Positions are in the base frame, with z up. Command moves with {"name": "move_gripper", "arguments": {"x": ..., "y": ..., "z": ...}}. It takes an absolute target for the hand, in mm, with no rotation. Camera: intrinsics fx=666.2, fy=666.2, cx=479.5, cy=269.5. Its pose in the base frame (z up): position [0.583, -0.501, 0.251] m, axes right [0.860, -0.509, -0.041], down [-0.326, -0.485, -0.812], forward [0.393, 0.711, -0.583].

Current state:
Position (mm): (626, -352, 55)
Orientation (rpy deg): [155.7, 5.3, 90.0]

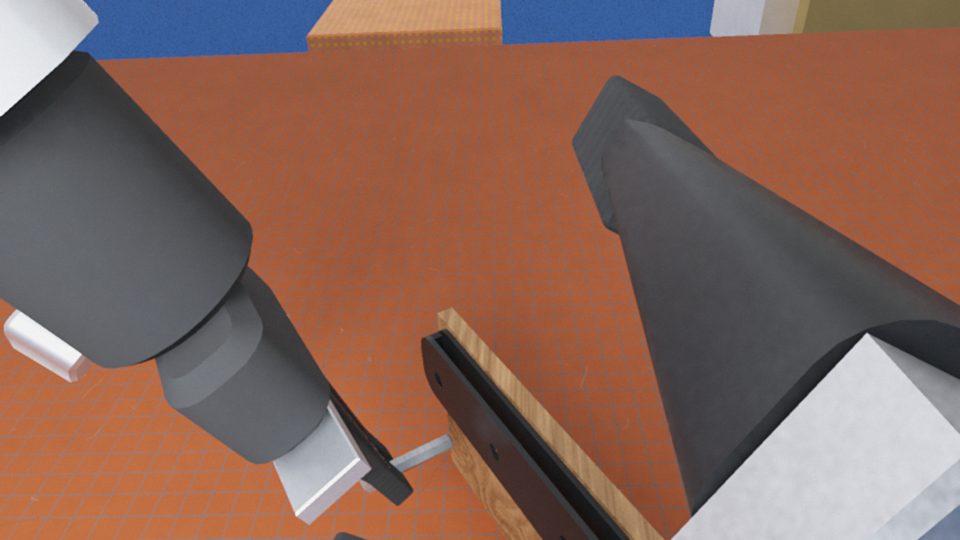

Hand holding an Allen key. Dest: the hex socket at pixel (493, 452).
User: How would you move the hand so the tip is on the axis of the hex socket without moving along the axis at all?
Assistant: {"name": "move_gripper", "arguments": {"x": 626, "y": -373, "z": 67}}
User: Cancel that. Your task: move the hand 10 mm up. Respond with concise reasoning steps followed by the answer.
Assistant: Now at (626, -352, 55)
Move by (0, 0, 10)
x: 626 + 0 = 626
y: -352 + 0 = -352
z: 55 + 10 = 65
So: {"name": "move_gripper", "arguments": {"x": 626, "y": -352, "z": 65}}
